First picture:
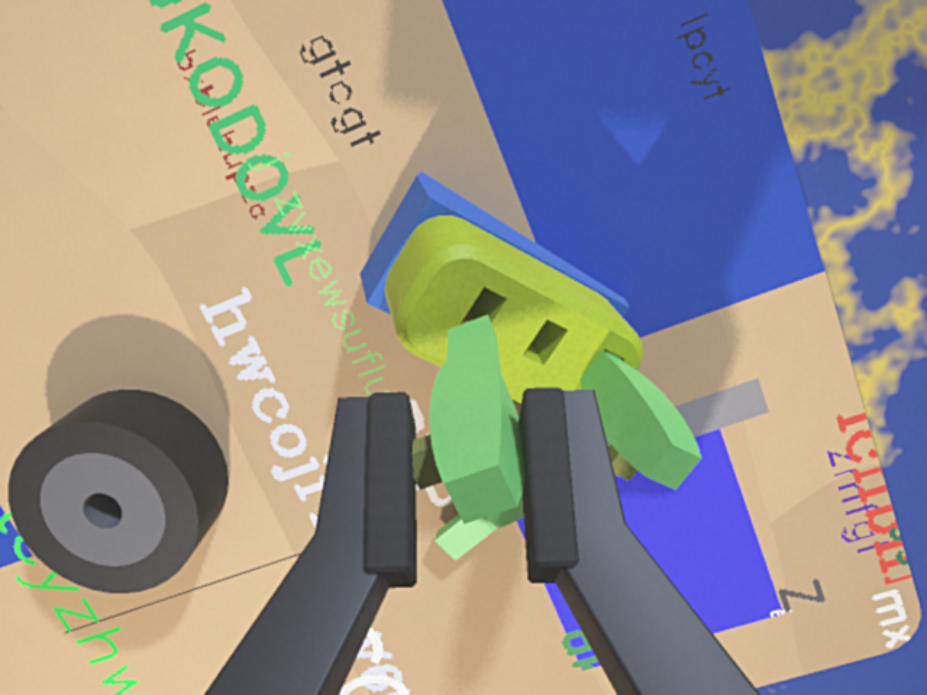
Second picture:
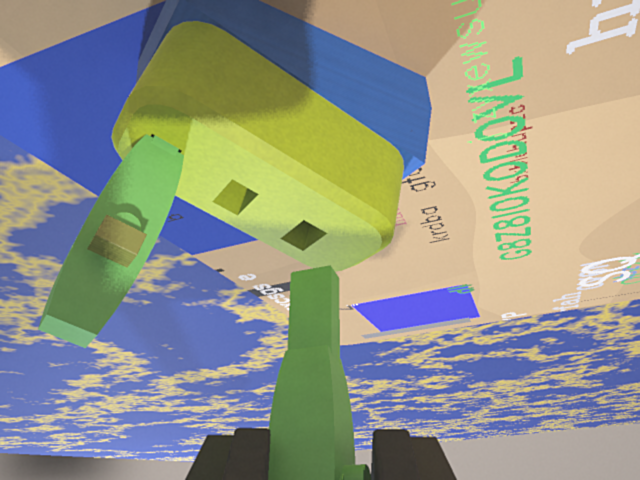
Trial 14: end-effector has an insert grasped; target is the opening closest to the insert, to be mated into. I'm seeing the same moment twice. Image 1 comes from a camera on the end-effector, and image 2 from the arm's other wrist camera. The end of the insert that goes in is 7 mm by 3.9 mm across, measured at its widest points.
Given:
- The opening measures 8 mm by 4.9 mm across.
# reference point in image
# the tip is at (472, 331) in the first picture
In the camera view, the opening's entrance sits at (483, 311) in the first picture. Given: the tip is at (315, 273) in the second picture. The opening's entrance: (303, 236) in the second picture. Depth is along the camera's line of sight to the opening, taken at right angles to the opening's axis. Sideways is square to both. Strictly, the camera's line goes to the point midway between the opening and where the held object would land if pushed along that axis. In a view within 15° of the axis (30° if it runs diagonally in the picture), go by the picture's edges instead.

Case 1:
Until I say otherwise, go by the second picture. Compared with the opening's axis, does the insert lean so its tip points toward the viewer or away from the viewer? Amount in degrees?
1 degree toward
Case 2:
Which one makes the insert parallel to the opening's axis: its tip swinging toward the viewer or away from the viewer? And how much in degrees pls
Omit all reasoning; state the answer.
1 degree away
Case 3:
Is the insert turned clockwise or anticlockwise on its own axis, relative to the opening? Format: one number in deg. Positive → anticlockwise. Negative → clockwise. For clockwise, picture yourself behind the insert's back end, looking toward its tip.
-36
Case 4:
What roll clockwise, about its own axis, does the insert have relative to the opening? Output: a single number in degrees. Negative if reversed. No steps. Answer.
36
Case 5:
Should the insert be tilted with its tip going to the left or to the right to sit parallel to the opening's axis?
Right
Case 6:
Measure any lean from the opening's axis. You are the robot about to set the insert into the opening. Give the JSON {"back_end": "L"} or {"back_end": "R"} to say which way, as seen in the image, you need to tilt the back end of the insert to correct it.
{"back_end": "L"}
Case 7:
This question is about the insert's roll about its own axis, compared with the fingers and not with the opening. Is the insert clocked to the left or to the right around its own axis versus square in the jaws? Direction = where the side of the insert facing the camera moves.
Left
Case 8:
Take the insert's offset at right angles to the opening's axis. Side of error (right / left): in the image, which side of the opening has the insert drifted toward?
Right
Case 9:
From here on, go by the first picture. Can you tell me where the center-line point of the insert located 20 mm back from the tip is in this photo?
(475, 391)
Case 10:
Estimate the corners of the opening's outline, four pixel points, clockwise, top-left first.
(484, 286), (507, 298), (482, 336), (459, 324)
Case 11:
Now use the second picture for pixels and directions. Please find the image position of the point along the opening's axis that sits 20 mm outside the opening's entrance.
(274, 341)
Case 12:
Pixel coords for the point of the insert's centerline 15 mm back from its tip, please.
(313, 362)
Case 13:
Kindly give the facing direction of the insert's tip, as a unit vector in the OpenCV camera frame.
[0.01, -0.84, 0.54]
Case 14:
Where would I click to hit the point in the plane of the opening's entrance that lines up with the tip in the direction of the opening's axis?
(323, 239)
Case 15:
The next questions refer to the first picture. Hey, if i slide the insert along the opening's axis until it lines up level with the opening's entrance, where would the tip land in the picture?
(463, 313)
